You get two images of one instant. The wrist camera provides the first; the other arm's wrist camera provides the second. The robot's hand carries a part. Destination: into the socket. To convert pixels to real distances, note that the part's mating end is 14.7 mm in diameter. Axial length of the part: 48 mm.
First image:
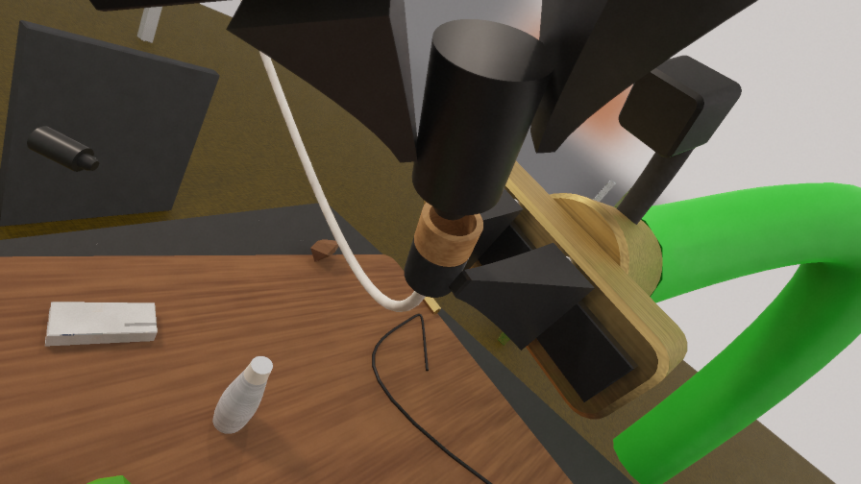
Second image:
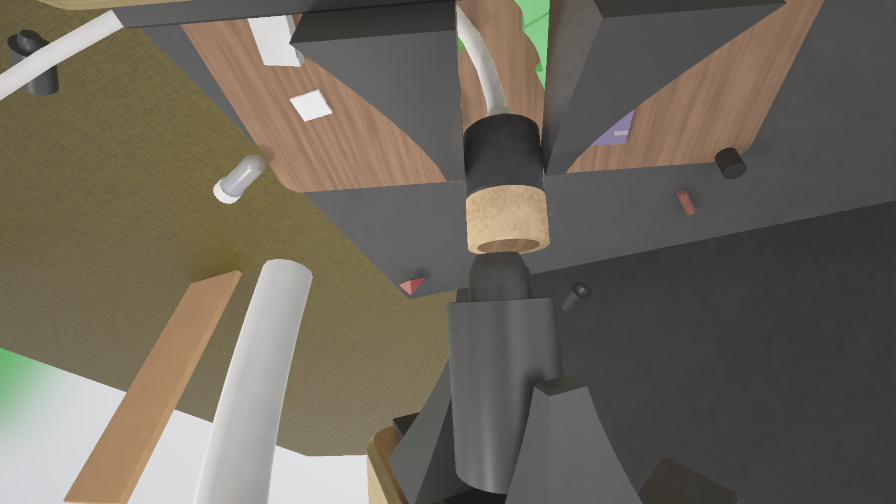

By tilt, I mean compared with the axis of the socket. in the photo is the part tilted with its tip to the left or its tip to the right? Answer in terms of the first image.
right
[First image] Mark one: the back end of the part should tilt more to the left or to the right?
right
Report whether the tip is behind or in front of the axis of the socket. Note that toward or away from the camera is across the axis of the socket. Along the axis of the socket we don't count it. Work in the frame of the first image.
behind
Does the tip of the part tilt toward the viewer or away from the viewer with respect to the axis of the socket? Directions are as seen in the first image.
away
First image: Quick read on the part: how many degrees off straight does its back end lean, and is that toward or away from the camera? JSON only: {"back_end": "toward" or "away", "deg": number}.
{"back_end": "toward", "deg": 5}
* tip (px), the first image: (450, 207)
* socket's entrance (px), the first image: (453, 217)
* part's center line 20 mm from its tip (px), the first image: (464, 155)
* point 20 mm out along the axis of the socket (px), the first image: (474, 165)
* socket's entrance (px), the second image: (508, 246)
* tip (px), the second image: (497, 254)
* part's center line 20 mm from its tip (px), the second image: (503, 338)
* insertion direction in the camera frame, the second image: [-0.03, -0.97, 0.22]
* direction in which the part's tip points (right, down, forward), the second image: [-0.06, -0.99, 0.11]
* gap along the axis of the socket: 2 mm
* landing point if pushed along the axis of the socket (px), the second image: (496, 247)
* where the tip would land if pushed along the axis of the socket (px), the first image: (448, 211)
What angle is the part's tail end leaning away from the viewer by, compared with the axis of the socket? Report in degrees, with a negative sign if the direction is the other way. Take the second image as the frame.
7
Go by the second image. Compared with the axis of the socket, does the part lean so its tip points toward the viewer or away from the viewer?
toward
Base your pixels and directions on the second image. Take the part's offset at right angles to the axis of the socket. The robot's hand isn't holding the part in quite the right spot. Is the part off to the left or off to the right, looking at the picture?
It's off to the left.
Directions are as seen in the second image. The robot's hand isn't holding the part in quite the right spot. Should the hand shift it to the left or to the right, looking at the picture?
It should shift it to the right.
